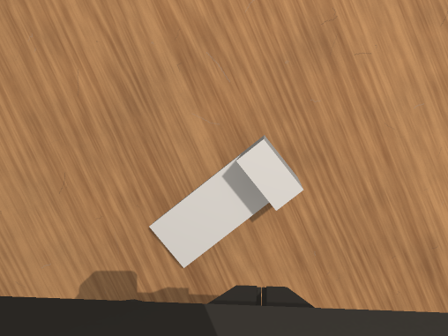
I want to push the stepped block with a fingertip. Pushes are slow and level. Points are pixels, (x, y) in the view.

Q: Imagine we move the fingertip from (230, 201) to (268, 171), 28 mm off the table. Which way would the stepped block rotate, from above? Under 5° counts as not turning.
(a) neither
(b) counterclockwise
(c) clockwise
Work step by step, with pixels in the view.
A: In the view, it goes mostly right.
The center of mass is at (240, 190).
The push's line passes through the center of mass.
Pushing right, through the center of mass, slides it with almost no turn.
Answer: a
